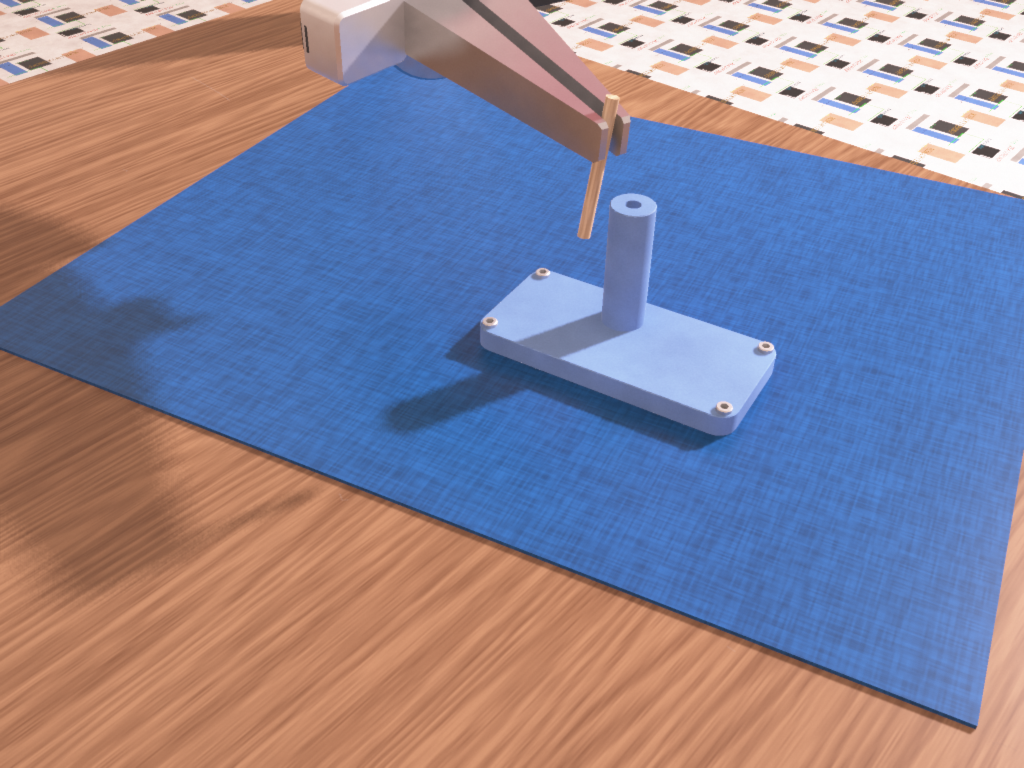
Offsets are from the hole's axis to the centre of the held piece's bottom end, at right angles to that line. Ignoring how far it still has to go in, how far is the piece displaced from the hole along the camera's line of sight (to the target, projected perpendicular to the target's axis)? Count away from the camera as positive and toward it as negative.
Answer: -36.4 mm
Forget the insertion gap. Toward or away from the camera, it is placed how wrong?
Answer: Too much toward the camera
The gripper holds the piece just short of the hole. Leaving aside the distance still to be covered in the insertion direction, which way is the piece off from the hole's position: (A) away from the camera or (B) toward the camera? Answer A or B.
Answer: B
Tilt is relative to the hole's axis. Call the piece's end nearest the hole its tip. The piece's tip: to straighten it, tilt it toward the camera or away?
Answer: Away, by 5.5°.
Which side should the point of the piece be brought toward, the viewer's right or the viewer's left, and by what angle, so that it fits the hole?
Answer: The viewer's right, 7.7°
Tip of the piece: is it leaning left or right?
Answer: Left.
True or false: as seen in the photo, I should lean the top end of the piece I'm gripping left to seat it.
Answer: True
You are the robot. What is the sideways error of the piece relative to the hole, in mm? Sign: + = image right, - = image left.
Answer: -18.6 mm
